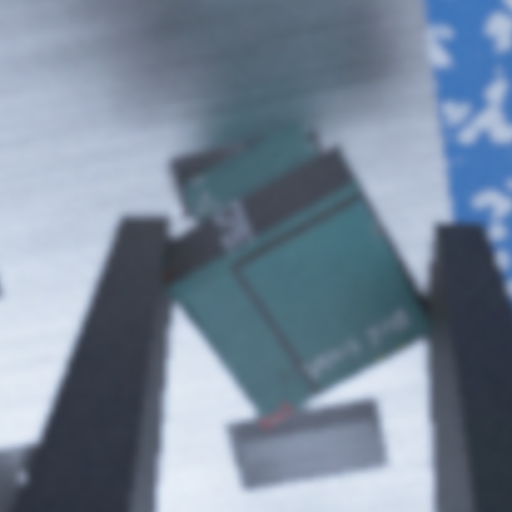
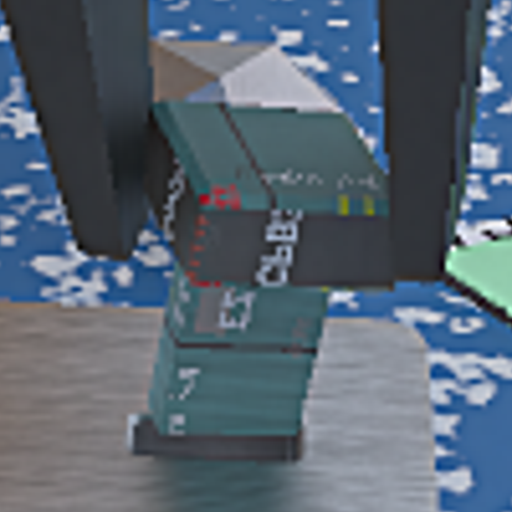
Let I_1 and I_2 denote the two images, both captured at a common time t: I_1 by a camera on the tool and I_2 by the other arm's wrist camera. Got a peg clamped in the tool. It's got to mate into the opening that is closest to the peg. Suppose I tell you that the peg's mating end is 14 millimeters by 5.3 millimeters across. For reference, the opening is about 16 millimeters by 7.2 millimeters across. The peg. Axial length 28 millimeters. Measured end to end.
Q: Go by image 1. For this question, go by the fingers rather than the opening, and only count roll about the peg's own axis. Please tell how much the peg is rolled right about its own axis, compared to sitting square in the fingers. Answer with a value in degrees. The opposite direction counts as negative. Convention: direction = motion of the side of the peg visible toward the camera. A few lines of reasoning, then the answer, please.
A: Across its tip, its midline runs from x=194, y=202 to x=308, y=137
Square in the fingers, that would run from x=186, y=176 to x=314, y=165
So it's rolled about 29° left
=> -29

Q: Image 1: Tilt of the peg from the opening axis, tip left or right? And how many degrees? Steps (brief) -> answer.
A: Tip at x=251, y=170
20 mm back along its center line: x=291, y=268
If it were straight, that would be at x=260, y=274
The difference has a component of 31.7 px right
At about 10.42 px/mm, that's 31.7 / 10.42 = 3.0 mm
Its tail end leans asin(3.0 / 20) = 9° that way, so its tip points left
=> 9° left

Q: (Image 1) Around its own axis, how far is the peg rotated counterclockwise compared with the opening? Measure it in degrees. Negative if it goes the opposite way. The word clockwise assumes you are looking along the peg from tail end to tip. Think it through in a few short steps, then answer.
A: Across its tip, its midline runs from x=194, y=202 to x=308, y=137
Matched to the opening, that would run from x=187, y=187 to x=314, y=153
So it's rolled about 17° counterclockwise
=> +17

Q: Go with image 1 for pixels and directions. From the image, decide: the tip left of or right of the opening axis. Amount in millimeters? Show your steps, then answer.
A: Tip at x=251, y=170, opening at x=247, y=176
Gap along the axis ≈ 1.3 mm
Pushed straight in, it lands at x=250, y=164
Its miss has a component of 4.1 px right
Scale that way ≈ 9.28 px/mm
Offset = 4.1 / 9.28 = 0.4 mm
=> 0.4 mm right

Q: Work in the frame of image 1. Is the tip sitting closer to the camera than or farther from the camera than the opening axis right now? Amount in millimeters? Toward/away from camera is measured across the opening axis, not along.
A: 1.4 mm closer
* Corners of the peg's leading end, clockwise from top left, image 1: x=182, y=185, x=297, y=119, x=318, y=156, x=206, y=220
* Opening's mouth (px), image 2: x=215, y=437
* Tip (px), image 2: x=222, y=419
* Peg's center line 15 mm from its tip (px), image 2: x=252, y=281
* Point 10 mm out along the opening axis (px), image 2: x=218, y=345
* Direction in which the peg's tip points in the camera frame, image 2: [-0.20, 0.78, 0.59]
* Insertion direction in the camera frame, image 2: [-0.05, 0.80, 0.60]
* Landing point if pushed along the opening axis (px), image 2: x=222, y=430

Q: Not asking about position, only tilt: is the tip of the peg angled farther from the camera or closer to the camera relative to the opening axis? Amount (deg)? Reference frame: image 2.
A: 1° farther

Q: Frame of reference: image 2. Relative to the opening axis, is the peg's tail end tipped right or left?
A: Right
